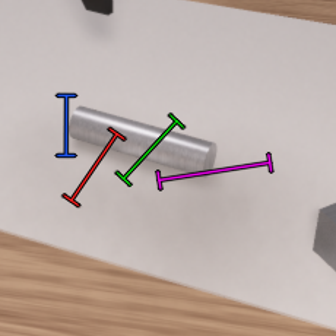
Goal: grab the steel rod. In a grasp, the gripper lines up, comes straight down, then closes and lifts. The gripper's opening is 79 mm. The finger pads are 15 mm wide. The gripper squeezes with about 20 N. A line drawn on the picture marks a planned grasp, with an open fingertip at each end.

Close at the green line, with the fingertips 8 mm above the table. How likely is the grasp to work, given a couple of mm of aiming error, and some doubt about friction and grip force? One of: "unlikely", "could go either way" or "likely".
likely
